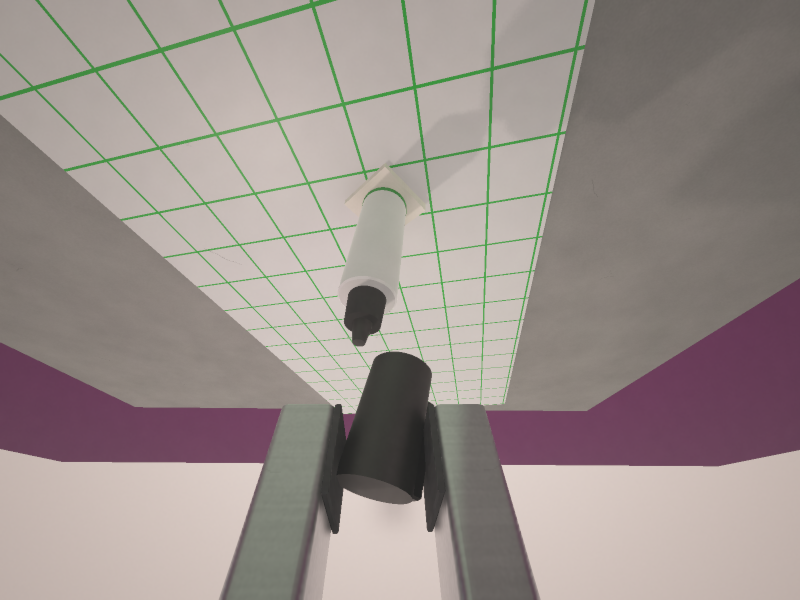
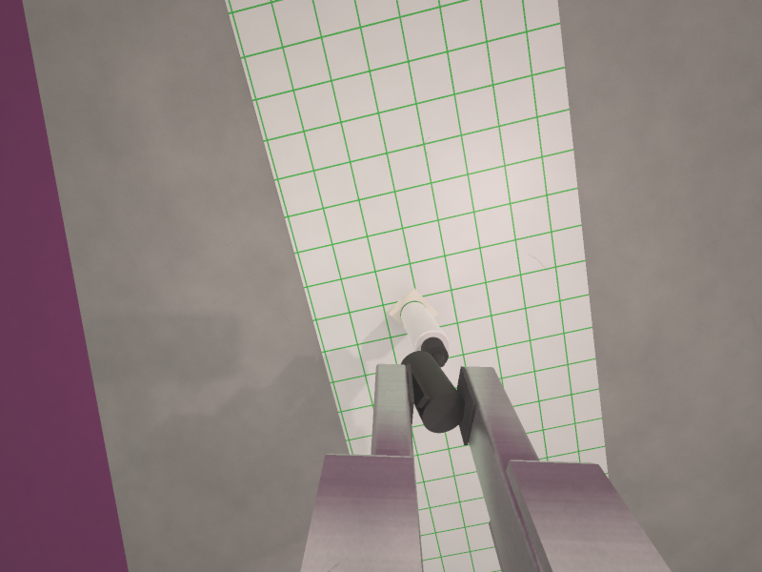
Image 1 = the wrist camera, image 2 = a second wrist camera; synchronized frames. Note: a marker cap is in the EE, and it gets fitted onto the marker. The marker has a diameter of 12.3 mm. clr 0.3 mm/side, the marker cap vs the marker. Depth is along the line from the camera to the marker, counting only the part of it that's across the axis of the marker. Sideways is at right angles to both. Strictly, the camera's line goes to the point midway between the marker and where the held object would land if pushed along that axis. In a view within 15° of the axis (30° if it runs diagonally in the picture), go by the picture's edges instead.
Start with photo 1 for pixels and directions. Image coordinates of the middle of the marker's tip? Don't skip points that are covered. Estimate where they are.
(358, 343)
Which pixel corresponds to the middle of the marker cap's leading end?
(402, 369)
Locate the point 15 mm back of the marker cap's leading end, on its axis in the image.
(388, 423)
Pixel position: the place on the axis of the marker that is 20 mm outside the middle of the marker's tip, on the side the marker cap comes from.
(345, 414)
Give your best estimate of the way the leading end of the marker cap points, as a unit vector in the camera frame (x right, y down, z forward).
[0.21, -0.67, 0.71]
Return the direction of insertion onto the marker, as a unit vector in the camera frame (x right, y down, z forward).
[0.07, -0.74, 0.67]
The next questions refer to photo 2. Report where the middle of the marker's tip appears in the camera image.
(441, 363)
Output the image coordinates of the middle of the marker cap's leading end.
(417, 367)
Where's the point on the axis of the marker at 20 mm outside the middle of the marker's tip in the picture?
(454, 388)
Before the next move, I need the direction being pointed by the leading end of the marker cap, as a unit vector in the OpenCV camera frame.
[-0.21, -0.29, 0.93]
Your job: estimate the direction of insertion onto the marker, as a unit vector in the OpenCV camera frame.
[-0.07, -0.23, 0.97]
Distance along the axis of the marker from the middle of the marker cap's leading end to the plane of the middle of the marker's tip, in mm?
6 mm
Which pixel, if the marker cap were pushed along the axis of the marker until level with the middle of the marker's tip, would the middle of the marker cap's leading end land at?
(414, 360)
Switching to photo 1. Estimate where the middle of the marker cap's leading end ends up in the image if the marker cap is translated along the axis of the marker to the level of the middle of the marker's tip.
(403, 350)
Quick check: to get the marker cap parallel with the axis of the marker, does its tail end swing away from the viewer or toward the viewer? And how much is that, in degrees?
3° away
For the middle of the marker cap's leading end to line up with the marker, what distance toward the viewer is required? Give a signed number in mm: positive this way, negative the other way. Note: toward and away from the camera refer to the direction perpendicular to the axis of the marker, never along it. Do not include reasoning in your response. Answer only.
1
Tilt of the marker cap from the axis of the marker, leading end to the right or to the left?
Right
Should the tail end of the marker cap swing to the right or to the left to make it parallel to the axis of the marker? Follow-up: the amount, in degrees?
9° right
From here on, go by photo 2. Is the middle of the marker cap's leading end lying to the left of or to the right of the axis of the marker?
Left
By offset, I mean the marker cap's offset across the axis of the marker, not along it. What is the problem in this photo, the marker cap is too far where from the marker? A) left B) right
A
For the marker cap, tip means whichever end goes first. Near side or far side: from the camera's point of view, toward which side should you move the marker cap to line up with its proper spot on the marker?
Far side
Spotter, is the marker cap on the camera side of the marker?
Yes
